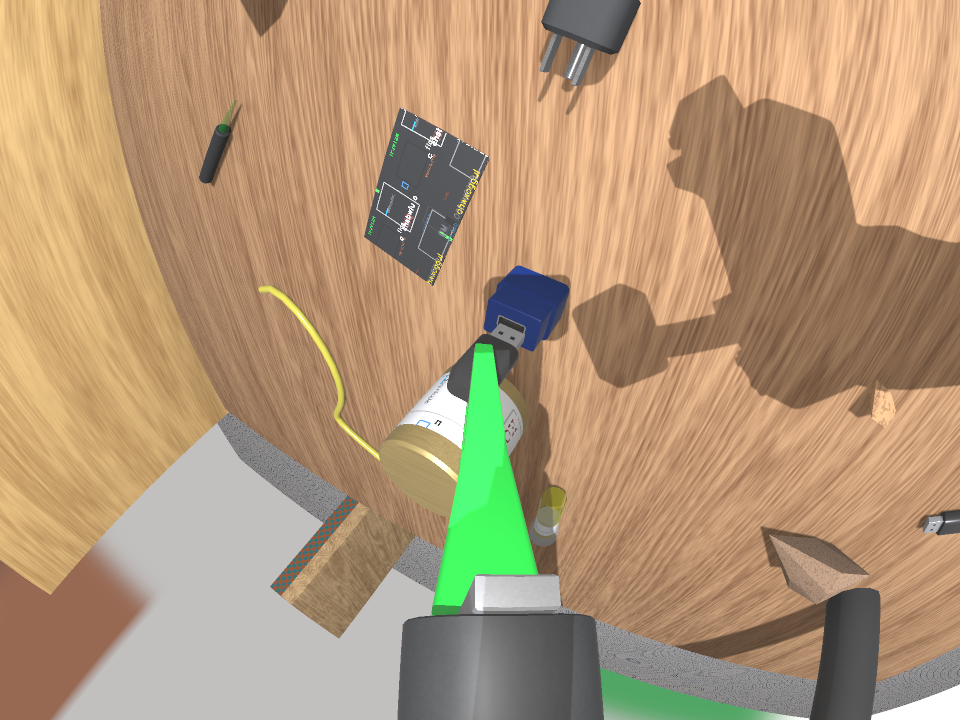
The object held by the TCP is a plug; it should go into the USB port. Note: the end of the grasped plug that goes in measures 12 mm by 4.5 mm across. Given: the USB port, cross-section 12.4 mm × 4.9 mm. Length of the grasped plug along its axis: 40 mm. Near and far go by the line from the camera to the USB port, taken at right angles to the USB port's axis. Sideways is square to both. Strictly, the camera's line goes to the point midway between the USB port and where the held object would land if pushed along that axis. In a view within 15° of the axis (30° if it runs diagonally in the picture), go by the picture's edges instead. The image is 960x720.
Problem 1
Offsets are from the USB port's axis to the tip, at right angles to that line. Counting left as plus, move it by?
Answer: 2 mm
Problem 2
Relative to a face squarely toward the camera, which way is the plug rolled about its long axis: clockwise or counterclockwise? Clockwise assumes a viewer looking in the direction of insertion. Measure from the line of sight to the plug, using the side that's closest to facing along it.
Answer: Counterclockwise
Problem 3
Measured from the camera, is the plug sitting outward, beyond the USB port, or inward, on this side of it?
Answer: Inward
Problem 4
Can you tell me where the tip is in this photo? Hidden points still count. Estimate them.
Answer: (511, 332)
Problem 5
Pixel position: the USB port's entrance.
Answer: (511, 325)
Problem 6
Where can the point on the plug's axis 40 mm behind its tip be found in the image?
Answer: (462, 392)
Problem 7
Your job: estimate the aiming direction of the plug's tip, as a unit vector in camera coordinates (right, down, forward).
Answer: [0.48, -0.57, 0.67]
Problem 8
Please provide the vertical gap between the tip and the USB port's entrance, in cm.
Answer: 0.9 cm
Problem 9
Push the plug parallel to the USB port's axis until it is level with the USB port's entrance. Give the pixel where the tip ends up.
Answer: (520, 321)
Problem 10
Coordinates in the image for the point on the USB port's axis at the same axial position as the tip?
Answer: (502, 336)
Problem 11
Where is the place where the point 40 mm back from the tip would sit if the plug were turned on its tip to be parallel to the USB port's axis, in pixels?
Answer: (463, 392)
